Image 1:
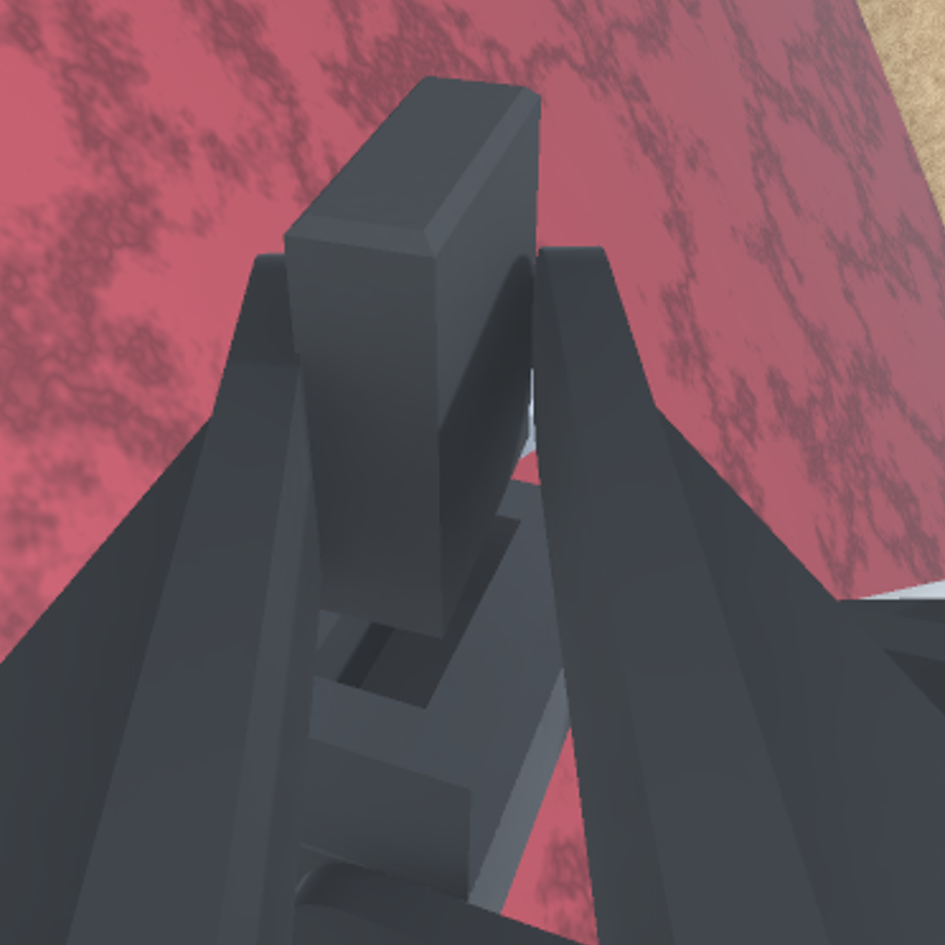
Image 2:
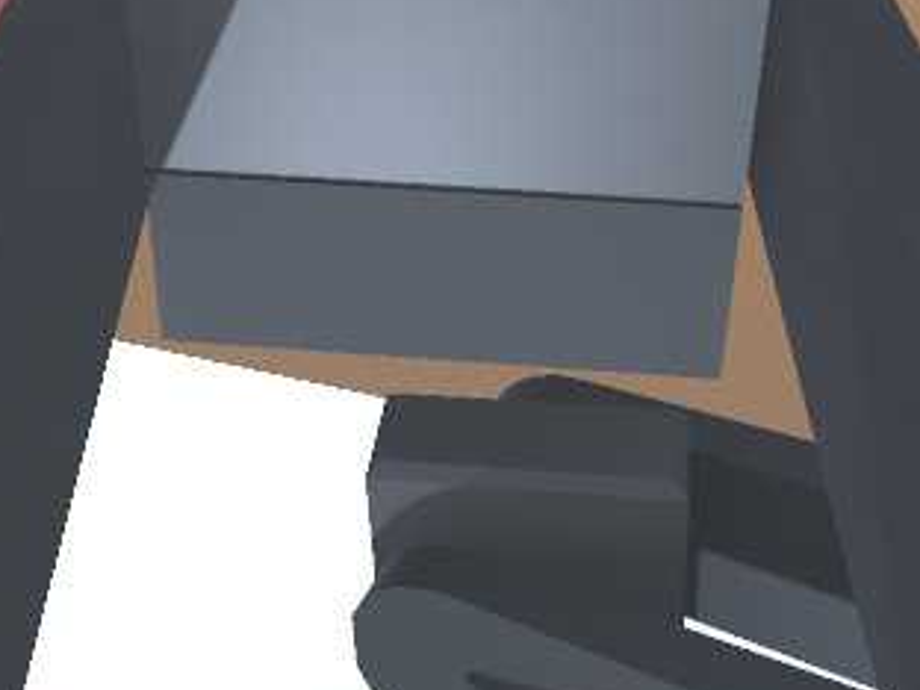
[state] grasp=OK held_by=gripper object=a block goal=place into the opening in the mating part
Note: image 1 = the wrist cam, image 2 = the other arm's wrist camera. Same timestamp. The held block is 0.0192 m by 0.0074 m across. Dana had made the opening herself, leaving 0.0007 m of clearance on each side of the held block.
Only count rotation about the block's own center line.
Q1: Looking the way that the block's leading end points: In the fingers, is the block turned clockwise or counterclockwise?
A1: clockwise
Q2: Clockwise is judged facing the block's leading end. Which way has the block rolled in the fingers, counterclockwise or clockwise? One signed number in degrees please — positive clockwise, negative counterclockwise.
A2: -19.2
